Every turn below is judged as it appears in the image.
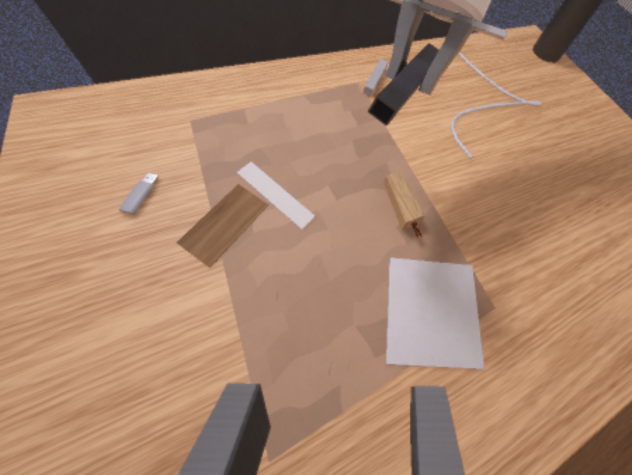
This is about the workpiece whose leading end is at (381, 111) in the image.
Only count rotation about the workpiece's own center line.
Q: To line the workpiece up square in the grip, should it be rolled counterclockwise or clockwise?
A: Counterclockwise
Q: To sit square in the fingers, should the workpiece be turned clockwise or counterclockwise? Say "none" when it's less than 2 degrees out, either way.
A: Counterclockwise
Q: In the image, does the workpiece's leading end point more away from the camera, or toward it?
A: Toward
